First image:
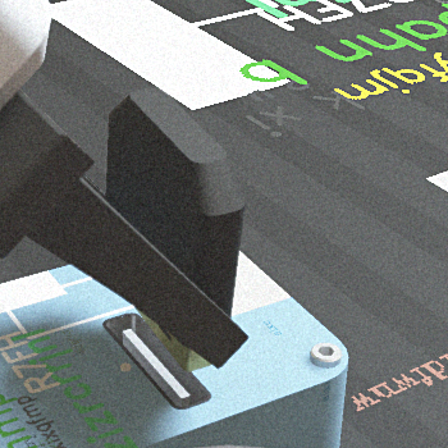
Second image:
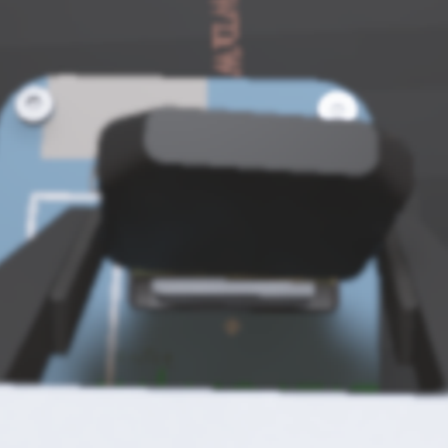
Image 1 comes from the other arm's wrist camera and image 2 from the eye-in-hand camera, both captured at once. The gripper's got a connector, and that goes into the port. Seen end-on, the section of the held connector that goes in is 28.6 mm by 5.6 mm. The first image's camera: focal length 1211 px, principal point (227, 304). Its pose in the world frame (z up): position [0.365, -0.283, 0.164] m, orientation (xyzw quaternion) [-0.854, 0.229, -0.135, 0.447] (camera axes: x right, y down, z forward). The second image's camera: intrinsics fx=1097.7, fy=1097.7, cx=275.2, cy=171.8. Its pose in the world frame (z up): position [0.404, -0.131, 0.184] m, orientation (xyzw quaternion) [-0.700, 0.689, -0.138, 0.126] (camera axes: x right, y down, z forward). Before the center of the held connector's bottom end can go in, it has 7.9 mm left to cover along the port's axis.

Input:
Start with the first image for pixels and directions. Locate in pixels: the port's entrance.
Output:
(155, 358)

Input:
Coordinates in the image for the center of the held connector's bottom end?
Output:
(161, 321)

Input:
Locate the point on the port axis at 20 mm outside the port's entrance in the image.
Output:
(154, 265)

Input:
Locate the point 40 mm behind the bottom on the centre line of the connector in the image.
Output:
(176, 124)

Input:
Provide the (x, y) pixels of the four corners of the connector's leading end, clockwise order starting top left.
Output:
(111, 279), (139, 272), (214, 365), (185, 374)

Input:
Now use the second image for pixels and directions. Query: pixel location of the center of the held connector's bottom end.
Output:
(233, 260)

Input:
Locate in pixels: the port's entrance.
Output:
(233, 286)

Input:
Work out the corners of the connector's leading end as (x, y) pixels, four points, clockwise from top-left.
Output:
(128, 235), (336, 247), (336, 286), (125, 275)

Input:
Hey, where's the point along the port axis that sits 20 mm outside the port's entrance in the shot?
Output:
(231, 243)

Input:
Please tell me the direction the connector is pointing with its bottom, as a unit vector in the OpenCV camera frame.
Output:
[-0.11, 0.39, 0.92]

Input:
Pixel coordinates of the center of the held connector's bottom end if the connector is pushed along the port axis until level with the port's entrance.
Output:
(233, 277)

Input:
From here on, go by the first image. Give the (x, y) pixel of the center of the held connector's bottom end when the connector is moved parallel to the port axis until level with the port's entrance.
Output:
(161, 356)

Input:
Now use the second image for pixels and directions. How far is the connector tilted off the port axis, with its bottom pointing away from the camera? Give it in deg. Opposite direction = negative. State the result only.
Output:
-1.0

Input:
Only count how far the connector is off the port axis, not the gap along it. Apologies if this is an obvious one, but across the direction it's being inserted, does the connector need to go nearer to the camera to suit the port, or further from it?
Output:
nearer

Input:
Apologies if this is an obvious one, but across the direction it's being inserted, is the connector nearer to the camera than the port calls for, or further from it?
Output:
further

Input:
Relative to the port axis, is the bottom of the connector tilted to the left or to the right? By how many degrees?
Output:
Left, 5.4 deg

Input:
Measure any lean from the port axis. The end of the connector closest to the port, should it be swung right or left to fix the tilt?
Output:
It should be swung right.

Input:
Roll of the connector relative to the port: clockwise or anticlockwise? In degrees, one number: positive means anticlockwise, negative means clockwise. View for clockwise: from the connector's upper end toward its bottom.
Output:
-0.6
